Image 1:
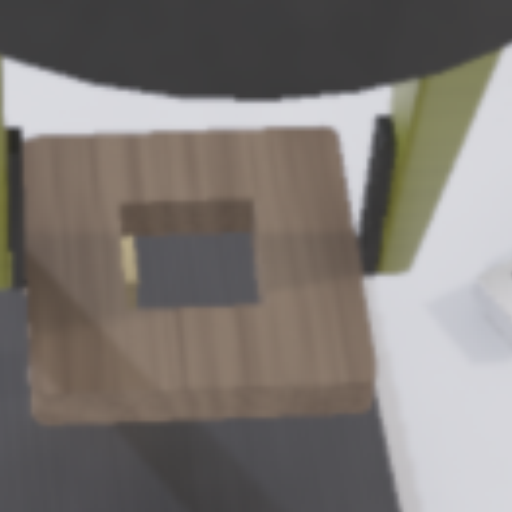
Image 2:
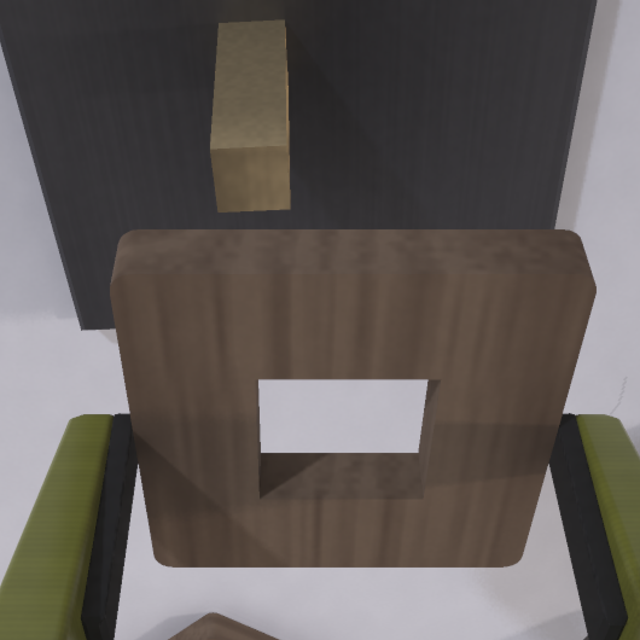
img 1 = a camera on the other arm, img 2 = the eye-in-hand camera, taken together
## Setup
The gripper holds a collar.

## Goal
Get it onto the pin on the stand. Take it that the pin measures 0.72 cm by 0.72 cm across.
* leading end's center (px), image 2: [342, 396]
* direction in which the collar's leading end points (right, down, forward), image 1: [0.01, 0.63, 0.78]
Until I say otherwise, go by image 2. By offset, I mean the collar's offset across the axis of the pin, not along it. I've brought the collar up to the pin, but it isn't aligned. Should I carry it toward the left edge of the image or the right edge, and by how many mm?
The left edge, 8 mm
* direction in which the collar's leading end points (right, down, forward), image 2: [0.00, -0.74, 0.67]
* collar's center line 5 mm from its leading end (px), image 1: [191, 260]
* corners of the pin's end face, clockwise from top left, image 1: [77, 240], [131, 237], [138, 281], [82, 284]
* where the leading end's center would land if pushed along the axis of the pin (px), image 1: [183, 355]
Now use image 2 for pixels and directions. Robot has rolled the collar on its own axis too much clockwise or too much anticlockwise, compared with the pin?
clockwise
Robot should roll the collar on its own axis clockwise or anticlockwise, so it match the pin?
anticlockwise
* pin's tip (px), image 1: [107, 260]
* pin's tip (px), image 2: [251, 180]
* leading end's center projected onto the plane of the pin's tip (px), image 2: [336, 299]
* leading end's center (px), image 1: [189, 286]
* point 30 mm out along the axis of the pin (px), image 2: [245, 411]
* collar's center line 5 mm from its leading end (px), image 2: [344, 433]
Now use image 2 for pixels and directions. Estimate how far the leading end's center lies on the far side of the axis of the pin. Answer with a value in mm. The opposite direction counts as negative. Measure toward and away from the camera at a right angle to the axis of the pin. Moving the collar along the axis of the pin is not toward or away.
15
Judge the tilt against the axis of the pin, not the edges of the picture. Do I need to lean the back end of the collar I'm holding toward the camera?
No.
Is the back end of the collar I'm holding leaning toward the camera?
Yes.
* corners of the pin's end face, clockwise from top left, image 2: [209, 149], [286, 145], [290, 209], [217, 212]
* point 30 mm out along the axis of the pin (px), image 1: [114, 106]
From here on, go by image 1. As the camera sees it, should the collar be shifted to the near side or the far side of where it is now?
the far side
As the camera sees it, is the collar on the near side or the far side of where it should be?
the near side
